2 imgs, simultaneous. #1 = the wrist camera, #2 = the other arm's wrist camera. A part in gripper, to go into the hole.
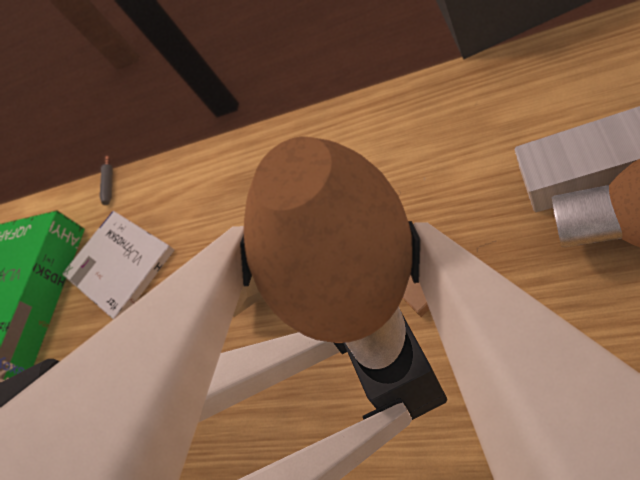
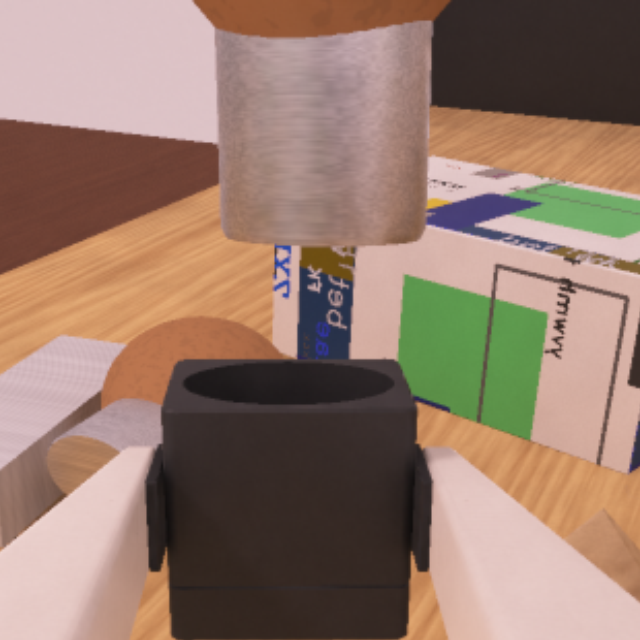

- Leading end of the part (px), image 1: (377, 332)
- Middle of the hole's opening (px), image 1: (382, 347)
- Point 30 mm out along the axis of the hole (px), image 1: (355, 306)
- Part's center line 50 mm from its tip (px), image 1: (326, 237)
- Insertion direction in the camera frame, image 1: [0.35, 0.56, 0.75]
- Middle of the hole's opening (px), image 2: (288, 381)
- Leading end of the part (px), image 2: (321, 237)
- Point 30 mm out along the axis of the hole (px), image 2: (288, 130)
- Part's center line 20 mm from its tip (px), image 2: (321, 59)
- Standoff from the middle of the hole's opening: 18 mm
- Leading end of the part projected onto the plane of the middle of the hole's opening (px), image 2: (320, 378)
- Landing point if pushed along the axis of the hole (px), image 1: (391, 355)
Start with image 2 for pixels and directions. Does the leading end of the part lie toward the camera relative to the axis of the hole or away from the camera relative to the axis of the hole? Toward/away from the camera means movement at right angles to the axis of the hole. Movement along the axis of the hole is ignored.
Away
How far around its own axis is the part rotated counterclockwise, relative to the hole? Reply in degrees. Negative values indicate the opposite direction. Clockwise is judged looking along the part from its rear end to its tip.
-20
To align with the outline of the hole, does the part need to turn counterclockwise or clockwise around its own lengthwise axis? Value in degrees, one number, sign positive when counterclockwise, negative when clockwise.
20
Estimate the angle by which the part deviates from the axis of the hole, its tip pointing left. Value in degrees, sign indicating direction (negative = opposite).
-1
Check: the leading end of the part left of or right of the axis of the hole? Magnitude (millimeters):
Right, 4 mm
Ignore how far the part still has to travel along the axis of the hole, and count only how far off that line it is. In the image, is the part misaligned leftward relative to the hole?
No
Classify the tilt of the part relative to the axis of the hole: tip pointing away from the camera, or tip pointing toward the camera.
Toward
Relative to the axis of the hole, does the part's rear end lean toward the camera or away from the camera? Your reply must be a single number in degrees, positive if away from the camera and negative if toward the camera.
2
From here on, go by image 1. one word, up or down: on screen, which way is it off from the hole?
down
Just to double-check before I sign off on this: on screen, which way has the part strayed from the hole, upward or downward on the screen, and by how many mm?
Downward, 3 mm
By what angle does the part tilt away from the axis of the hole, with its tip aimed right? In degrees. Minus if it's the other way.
-2
